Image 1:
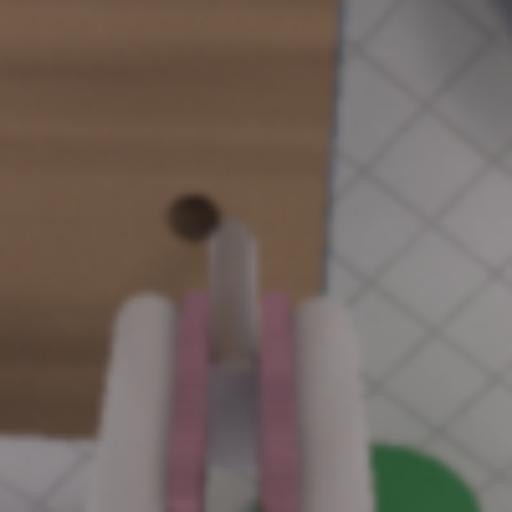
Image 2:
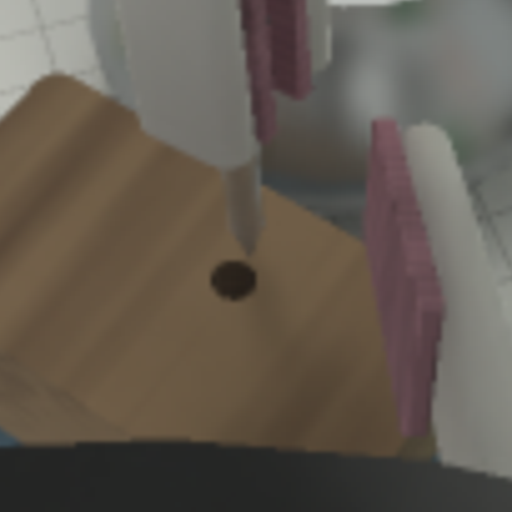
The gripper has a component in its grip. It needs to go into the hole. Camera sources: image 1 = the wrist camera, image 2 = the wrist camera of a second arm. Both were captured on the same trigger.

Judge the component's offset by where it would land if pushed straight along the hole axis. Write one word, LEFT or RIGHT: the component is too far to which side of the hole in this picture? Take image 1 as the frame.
RIGHT
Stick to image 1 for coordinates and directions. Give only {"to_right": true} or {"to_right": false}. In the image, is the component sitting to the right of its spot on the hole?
{"to_right": true}
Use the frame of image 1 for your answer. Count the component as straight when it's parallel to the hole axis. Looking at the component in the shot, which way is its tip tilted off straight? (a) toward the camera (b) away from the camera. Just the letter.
b
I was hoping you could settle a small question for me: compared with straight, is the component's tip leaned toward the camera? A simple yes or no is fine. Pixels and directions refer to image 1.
No
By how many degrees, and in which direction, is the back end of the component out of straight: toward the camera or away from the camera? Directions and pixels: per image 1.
6°, toward the camera
